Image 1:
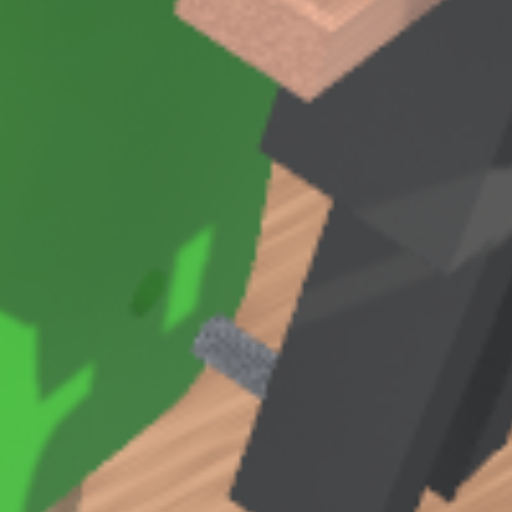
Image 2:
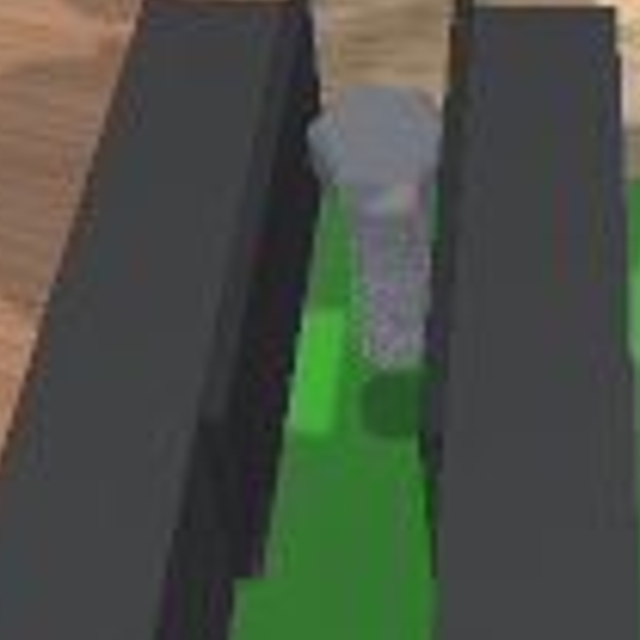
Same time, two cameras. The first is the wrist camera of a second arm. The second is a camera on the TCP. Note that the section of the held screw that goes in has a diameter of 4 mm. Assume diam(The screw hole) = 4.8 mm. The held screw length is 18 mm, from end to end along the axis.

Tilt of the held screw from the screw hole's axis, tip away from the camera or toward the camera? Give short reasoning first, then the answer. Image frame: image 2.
If it were straight, the held screw would be seen about 32° from end-on
It's seen about 35° from end-on
Its back end leans 35 - 32 = 3° away from the camera, so its tip points toward the camera
Answer: Toward
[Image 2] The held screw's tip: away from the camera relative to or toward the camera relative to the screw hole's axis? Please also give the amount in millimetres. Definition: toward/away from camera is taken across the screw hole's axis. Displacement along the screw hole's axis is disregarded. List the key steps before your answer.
Image 2: tip at (391, 339), screw hole at (397, 405)
Image 1: tip at (206, 334), screw hole at (148, 292)
Let g be the gap along the axis, d the offset away from image 2's camera, and s the offset to the right in image 2
s ≈ 0.2 mm
In image 2 it looks 3.7 mm out along the axis: 0.5 g + 0.87 d = 3.7
In image 1 it looks 5.8 mm out along the axis: 0.92 g + 0.32 d - 0.23 s = 5.8
Solving: g = 6.1 mm, d = 0.8 mm
Answer: 0.8 mm away
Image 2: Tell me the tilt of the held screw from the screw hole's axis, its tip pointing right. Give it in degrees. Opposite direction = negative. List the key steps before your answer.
Tip at (391, 339)
10 mm back along its center line: (385, 228)
If it were straight, that would be at (378, 237)
The difference has a component of 8.9 px right
At about 20.33 px/mm, that's 8.9 / 20.33 = 0.4 mm
Its back end leans asin(0.4 / 10) = 2° that way, so its tip points left
Answer: -2
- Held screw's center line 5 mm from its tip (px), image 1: (255, 367)
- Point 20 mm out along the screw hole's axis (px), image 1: (351, 408)
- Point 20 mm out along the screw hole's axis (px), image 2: (370, 204)
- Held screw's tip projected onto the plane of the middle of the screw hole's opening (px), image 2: (399, 393)
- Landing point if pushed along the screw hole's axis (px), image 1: (147, 300)
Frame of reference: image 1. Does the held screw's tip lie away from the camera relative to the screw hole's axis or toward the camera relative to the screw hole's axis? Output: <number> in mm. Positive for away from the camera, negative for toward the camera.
+0.6
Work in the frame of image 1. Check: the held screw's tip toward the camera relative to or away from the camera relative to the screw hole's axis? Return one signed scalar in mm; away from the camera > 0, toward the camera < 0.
+0.6
